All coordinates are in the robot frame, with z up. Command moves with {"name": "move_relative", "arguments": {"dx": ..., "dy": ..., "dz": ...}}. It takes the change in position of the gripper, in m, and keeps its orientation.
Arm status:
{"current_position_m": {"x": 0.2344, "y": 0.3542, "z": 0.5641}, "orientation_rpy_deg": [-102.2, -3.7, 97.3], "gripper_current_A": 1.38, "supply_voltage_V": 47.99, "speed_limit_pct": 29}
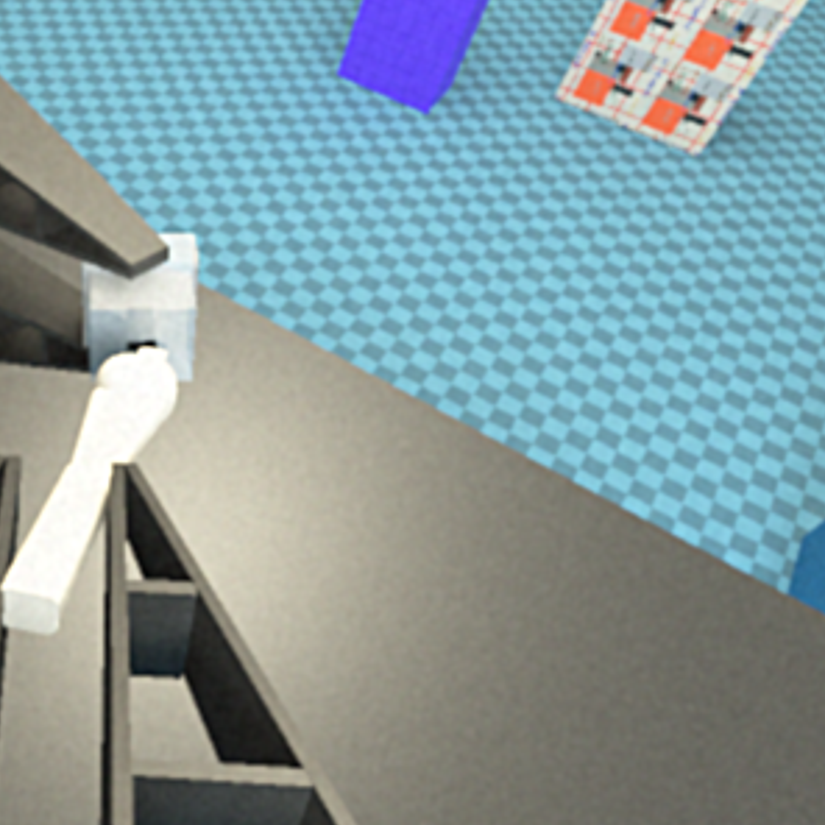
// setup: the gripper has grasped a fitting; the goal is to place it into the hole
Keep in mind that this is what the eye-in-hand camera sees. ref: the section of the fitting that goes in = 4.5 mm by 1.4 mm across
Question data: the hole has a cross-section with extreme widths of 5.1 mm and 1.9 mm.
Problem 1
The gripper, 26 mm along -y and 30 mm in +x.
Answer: {"name": "move_relative", "arguments": {"dx": 0.0300, "dy": -0.0260, "dz": 0.0000}}

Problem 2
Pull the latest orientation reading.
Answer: [-102.2, -3.7, 97.3]
